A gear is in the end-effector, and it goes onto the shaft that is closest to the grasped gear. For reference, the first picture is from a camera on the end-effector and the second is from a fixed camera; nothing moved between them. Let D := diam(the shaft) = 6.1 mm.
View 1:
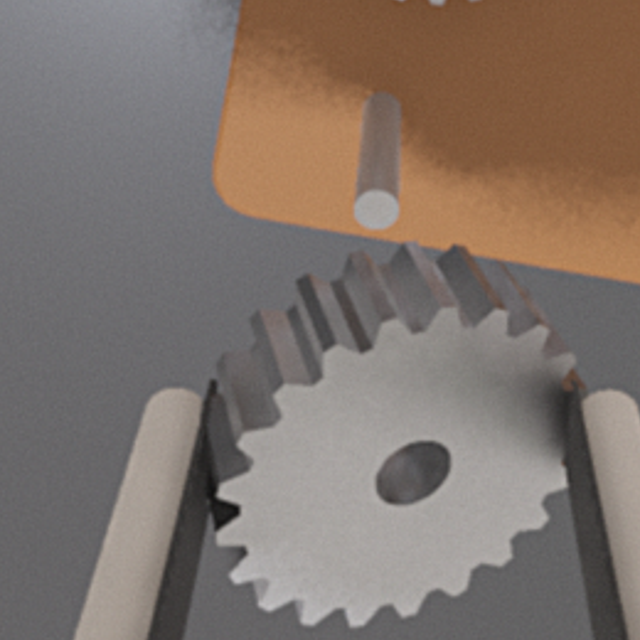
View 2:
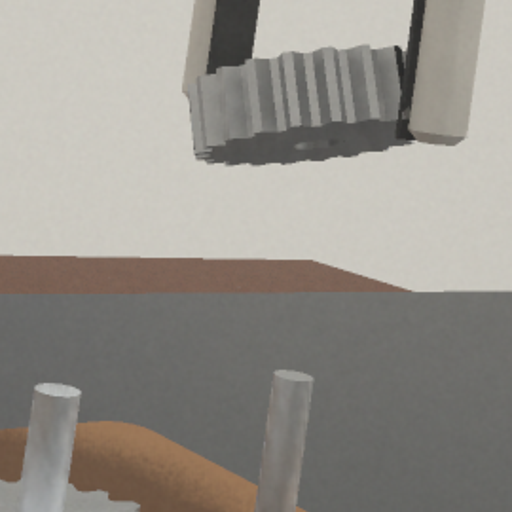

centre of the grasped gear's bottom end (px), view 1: [380, 396]
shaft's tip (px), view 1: [376, 210]
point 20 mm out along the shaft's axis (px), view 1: [371, 304]
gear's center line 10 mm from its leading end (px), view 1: [411, 468]
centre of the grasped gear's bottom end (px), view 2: [318, 144]
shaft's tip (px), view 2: [293, 375]
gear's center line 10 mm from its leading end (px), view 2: [310, 80]
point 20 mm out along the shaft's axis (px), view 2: [312, 244]
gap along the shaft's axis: 35.1 mm
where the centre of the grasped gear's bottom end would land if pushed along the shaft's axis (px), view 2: [286, 373]
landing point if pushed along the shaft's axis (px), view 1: [386, 210]
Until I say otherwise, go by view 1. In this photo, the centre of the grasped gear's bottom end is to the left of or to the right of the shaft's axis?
right
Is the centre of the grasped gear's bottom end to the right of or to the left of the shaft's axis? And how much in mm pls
right, 1.4 mm
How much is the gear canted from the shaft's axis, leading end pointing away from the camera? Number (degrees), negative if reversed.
-1
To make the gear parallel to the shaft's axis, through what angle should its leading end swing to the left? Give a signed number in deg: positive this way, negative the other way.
-19
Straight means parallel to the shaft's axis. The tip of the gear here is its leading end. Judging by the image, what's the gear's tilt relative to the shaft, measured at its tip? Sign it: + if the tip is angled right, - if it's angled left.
-19°
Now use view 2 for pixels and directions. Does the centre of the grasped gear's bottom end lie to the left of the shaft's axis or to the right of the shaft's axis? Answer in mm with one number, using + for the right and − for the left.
-1.1
